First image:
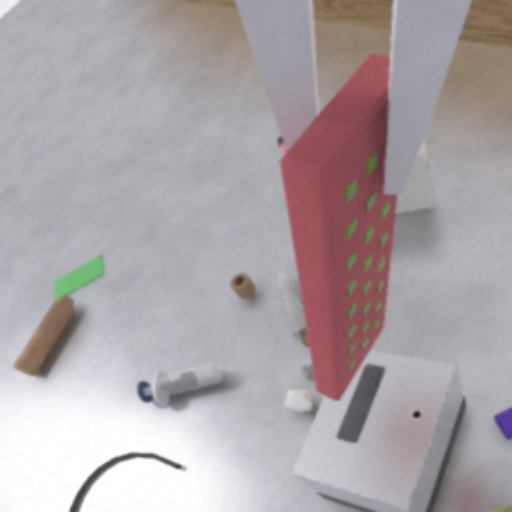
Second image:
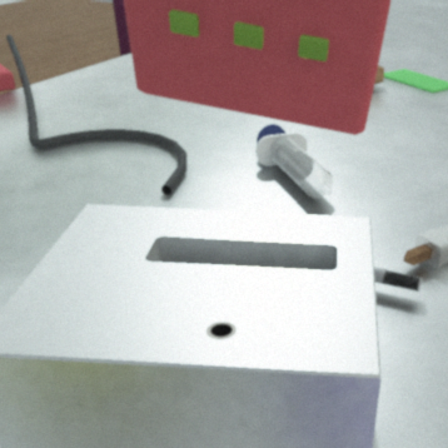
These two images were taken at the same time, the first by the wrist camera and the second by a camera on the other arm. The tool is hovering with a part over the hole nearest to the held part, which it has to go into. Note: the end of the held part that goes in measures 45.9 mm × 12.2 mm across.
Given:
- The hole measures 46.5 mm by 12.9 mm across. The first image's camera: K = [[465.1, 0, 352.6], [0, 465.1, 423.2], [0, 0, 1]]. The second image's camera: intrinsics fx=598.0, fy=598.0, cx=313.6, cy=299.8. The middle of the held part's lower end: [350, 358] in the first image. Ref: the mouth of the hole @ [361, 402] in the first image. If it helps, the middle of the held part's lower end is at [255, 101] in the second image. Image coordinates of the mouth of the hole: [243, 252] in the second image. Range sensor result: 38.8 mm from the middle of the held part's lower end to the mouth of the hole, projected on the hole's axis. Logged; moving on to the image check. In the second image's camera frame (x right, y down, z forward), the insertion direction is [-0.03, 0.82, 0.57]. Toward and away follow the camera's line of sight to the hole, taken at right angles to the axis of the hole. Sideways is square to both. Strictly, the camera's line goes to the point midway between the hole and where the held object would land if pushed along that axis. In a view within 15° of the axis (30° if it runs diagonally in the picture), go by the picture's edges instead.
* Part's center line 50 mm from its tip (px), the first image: [350, 286]
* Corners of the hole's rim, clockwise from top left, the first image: [365, 363], [386, 367], [356, 444], [335, 438]
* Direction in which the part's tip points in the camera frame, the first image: [0.00, 0.40, 0.92]
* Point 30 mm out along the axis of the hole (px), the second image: [238, 133]
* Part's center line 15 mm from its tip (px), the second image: [257, 29]
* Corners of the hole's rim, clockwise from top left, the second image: [157, 235], [338, 244], [337, 271], [142, 261]
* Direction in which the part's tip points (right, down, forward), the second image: [-0.10, 0.61, 0.78]
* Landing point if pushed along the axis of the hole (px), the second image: [259, 264]
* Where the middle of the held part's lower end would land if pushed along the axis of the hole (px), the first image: [373, 396]

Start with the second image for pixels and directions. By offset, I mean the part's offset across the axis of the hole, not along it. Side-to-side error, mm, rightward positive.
4 mm

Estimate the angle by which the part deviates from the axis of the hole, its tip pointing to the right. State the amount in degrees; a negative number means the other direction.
-2

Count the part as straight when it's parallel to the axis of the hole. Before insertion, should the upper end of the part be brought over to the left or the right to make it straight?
left

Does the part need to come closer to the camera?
No.

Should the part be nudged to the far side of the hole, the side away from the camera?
Yes

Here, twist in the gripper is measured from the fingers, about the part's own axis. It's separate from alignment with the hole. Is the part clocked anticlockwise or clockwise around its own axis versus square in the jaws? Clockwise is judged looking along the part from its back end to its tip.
Clockwise

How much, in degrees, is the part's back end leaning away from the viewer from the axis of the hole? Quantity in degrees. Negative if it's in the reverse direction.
-18

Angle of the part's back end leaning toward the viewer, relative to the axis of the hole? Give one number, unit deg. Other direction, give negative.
18

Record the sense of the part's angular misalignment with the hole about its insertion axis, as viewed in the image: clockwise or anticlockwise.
clockwise
